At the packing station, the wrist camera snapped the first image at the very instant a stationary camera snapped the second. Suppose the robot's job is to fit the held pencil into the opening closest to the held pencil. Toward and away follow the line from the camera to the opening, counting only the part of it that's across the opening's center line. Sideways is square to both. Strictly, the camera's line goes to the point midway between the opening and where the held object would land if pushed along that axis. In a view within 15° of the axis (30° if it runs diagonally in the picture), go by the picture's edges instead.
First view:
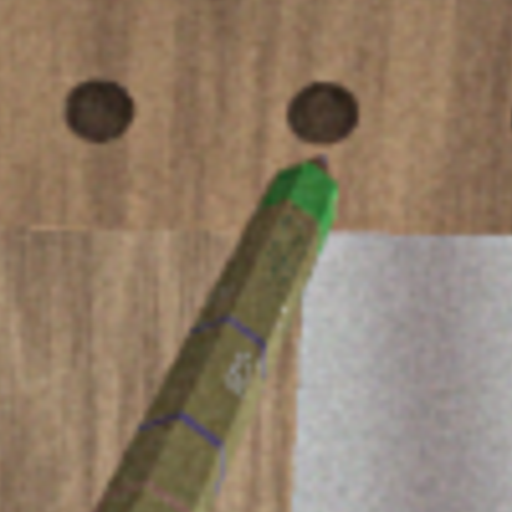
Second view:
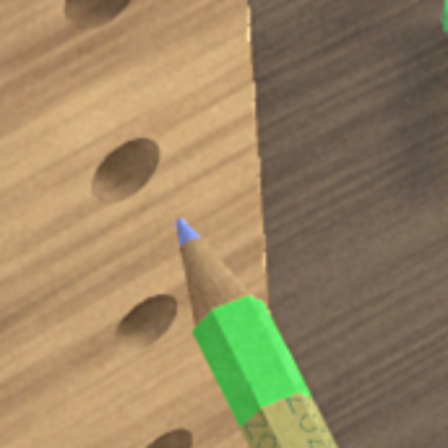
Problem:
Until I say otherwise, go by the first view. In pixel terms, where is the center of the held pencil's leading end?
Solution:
(322, 157)
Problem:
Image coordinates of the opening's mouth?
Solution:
(322, 114)
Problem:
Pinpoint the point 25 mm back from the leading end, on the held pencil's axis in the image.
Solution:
(285, 235)
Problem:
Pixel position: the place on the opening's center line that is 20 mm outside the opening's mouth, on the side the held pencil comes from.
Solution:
(341, 198)
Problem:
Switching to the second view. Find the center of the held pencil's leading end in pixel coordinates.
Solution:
(178, 220)
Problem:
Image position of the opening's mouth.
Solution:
(125, 171)
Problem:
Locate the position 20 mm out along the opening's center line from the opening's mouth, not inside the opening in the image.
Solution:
(226, 281)
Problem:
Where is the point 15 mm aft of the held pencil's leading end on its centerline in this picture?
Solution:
(236, 334)
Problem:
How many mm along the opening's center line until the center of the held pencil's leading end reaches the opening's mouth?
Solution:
8.9 mm
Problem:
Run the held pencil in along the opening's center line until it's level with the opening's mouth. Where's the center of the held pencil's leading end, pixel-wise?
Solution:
(134, 172)
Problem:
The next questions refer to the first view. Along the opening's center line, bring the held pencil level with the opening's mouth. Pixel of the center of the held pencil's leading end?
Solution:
(314, 121)
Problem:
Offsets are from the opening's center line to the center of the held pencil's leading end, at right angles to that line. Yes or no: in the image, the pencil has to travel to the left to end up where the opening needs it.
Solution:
No
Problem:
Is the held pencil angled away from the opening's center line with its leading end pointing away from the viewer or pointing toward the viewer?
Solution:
away
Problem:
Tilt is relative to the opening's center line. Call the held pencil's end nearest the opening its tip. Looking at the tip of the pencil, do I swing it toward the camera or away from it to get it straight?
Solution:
Toward
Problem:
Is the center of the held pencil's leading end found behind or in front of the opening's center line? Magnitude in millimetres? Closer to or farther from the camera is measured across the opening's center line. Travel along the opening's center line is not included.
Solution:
0.9 mm behind
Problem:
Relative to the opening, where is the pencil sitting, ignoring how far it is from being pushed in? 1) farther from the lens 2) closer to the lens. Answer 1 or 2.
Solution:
1
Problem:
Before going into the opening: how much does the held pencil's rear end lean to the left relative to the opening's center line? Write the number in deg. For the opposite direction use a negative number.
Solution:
13.5
